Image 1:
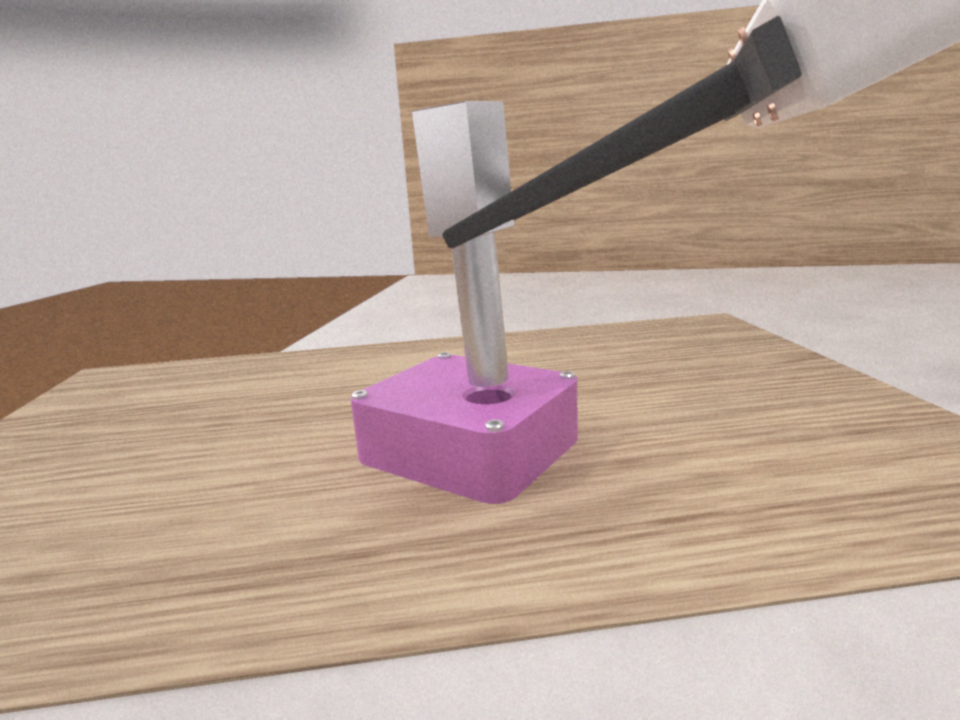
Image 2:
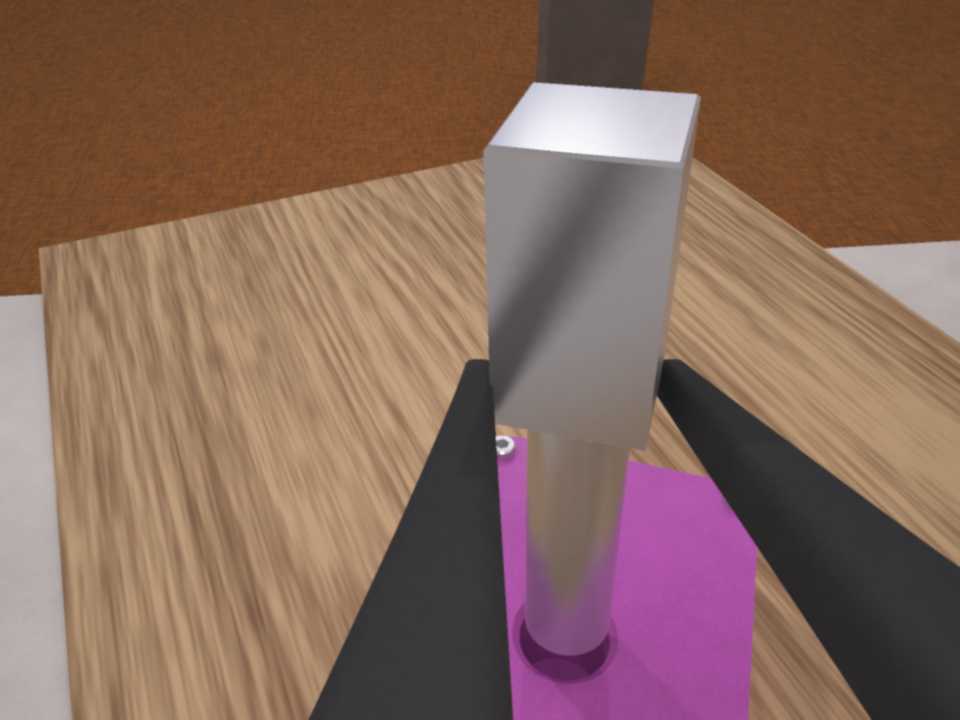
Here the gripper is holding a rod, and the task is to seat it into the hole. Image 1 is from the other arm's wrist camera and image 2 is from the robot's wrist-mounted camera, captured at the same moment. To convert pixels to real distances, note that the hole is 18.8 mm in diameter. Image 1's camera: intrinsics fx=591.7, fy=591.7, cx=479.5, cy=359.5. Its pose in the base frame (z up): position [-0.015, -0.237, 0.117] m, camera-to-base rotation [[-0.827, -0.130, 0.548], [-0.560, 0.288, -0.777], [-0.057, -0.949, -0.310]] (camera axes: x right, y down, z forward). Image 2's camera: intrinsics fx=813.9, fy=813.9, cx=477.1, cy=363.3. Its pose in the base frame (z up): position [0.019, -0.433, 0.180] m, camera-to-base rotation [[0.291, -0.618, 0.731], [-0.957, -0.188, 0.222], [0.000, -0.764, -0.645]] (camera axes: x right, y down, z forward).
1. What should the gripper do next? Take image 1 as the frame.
Tilt the rod's rear end 3° to the right, pivoting on its tip. Then guide it straight in.
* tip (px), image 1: x=488, y=379
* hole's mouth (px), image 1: x=488, y=394
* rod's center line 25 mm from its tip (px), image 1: x=482, y=319
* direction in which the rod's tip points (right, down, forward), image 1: [0.11, 0.94, 0.32]
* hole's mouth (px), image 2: x=564, y=633
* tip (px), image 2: x=567, y=617
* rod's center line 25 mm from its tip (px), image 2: x=572, y=535
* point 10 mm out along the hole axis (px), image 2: x=568, y=606
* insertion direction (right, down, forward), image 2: [0.00, 0.76, 0.65]
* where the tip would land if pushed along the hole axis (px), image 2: x=564, y=635
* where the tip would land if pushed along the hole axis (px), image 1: x=489, y=394
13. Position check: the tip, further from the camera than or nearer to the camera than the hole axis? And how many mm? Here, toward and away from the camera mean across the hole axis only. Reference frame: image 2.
0.4 mm nearer
